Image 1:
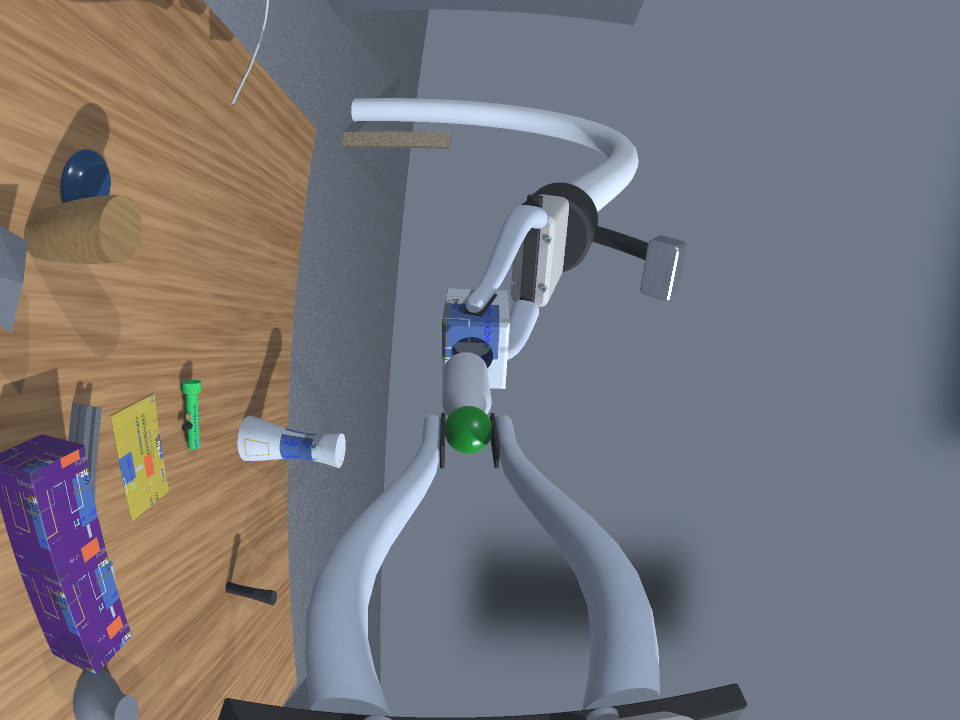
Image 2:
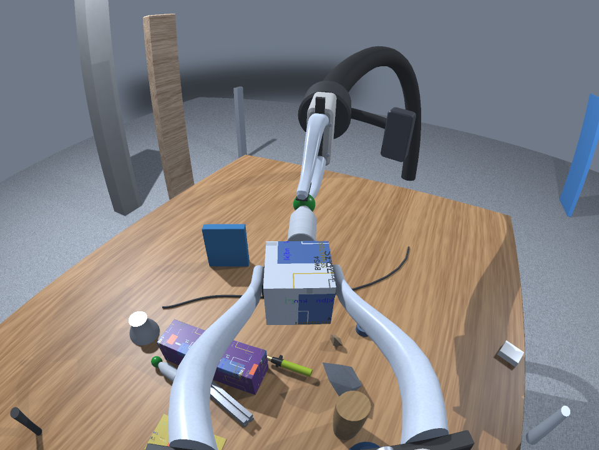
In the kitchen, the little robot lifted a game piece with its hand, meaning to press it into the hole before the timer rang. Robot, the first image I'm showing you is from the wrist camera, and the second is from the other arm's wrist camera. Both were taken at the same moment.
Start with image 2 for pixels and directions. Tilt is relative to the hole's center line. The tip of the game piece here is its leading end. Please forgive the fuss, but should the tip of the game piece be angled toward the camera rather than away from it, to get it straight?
Yes
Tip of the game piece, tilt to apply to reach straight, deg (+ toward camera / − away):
3°
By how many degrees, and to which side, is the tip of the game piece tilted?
5° to the left
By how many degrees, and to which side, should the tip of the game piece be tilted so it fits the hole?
5° to the right
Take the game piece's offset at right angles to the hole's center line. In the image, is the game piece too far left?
No
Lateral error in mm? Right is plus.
2.3 mm
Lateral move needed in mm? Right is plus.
-2.3 mm
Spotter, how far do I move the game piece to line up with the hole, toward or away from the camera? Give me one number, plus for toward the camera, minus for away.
+2.2 mm
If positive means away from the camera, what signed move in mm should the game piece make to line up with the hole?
-2.2 mm
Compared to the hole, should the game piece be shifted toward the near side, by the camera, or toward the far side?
Toward the near side, 2.2 mm.
